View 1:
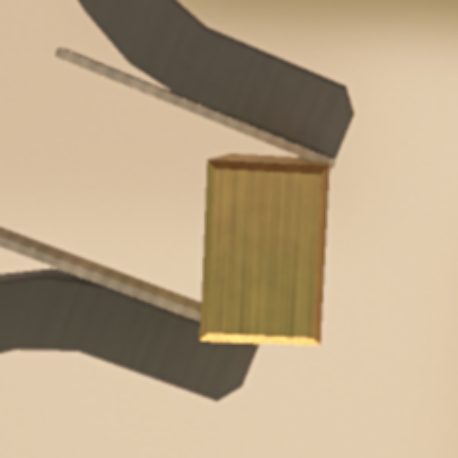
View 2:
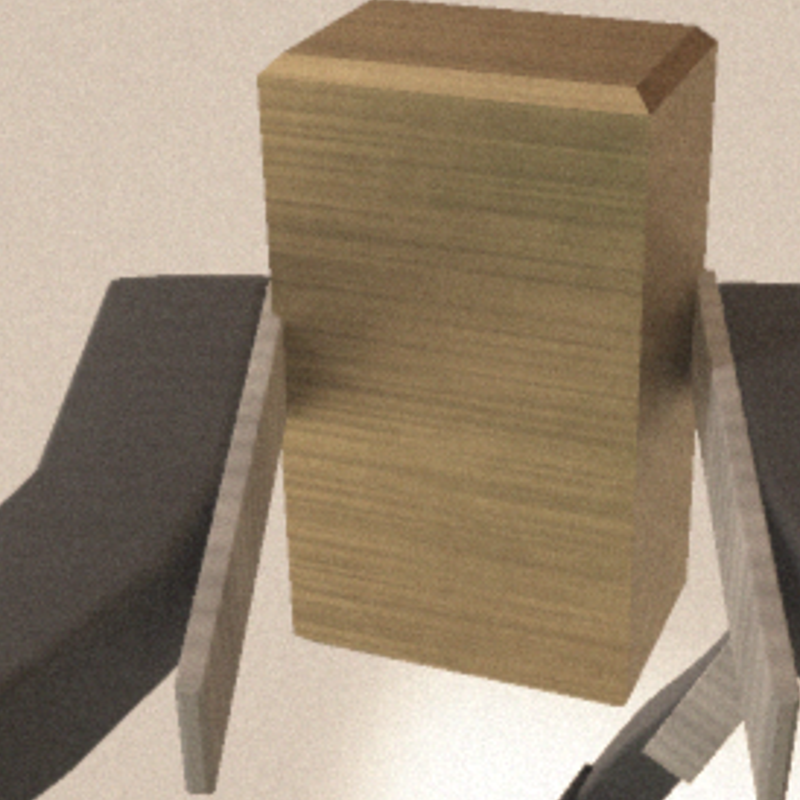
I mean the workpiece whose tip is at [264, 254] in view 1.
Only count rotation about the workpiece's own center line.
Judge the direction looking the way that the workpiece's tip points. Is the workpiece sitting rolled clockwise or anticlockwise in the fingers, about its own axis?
Clockwise

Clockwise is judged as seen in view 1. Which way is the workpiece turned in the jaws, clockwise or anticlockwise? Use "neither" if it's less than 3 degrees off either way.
Anticlockwise
